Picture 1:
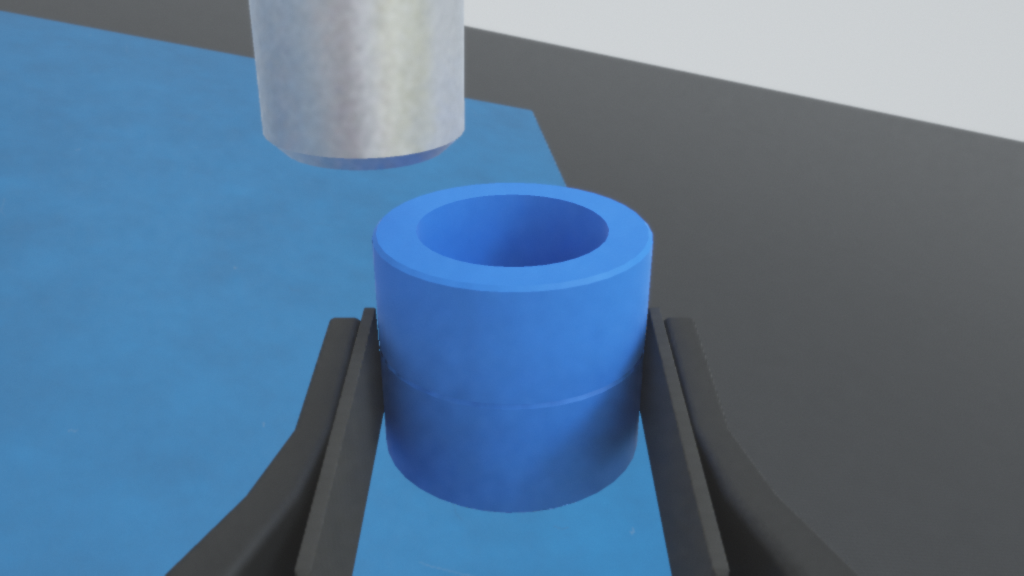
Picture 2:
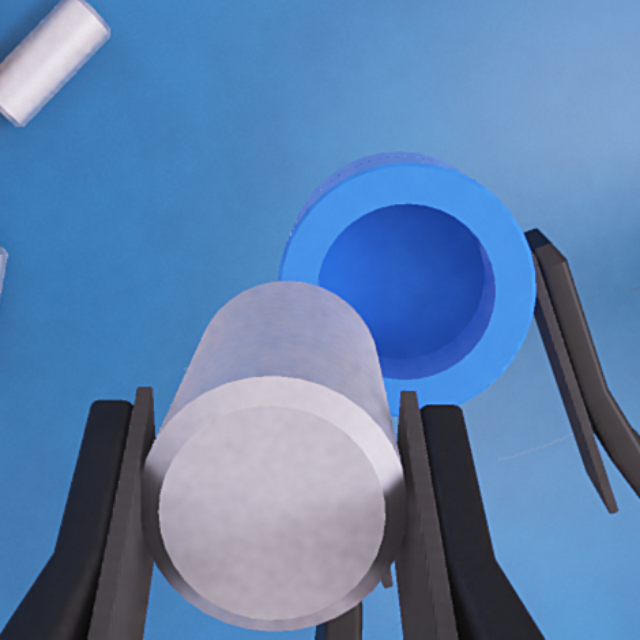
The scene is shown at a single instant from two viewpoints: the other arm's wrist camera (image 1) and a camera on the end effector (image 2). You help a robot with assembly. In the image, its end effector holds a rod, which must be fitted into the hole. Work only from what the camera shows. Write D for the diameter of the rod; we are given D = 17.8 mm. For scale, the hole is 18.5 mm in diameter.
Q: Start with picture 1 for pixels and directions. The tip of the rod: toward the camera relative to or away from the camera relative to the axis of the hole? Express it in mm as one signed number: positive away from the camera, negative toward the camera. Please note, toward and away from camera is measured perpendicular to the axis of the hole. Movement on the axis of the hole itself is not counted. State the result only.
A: -0.4
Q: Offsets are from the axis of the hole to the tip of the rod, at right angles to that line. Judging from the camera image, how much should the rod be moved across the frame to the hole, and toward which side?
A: 13.4 mm toward the right
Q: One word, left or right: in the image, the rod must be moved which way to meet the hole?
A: right
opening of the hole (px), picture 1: [512, 227]
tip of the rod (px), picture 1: [366, 143]
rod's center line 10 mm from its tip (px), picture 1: [360, 30]
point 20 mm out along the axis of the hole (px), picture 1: [513, 12]
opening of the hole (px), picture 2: [405, 293]
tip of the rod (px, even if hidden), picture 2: [287, 367]
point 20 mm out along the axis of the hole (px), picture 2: [416, 329]
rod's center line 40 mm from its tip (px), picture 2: [272, 504]
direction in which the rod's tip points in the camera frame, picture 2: [0.03, -0.24, 0.97]
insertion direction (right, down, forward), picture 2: [0.06, -0.23, 0.97]
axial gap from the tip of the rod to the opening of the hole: 8.7 mm
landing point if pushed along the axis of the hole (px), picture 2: [291, 349]
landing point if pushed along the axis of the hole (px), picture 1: [372, 232]
